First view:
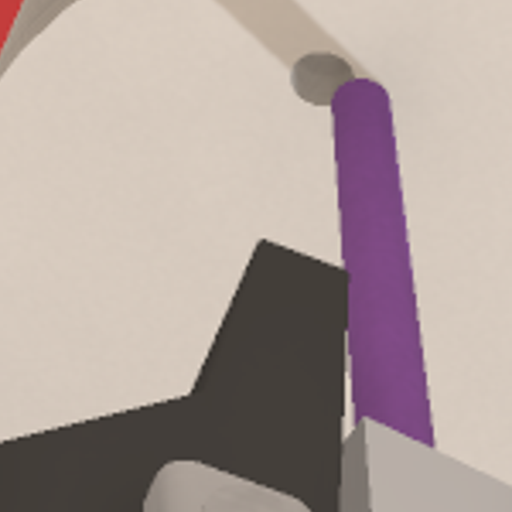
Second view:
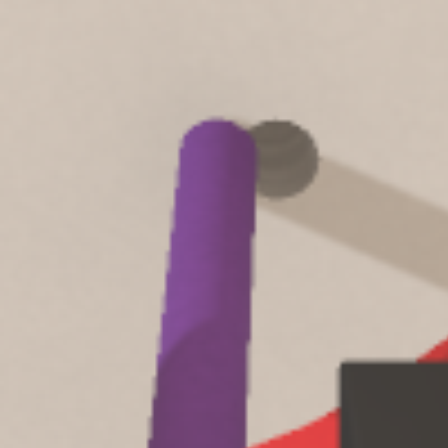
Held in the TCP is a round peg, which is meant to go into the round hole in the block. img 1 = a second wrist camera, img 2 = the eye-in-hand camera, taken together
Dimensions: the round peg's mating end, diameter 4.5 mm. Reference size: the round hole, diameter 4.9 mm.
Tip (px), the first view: (360, 104)
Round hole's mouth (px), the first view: (322, 79)
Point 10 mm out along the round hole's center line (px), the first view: (311, 165)
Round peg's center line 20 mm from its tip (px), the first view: (378, 283)
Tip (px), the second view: (218, 153)
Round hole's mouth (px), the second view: (276, 159)
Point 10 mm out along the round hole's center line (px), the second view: (290, 242)
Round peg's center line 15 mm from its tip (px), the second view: (207, 306)
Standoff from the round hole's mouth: 0.4 mm
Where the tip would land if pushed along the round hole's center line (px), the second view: (218, 150)
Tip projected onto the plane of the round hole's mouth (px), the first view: (361, 100)
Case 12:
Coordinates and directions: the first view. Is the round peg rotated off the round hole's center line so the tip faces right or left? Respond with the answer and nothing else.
Left
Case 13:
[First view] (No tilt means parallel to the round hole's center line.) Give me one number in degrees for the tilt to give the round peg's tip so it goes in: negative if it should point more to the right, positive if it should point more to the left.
-6°
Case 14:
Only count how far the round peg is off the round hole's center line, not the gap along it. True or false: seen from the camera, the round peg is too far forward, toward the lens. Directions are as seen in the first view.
False
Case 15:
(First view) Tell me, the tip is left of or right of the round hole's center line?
Right
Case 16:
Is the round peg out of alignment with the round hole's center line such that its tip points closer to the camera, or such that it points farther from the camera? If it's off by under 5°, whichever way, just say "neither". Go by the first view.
neither
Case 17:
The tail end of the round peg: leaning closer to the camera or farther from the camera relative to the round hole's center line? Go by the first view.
Closer
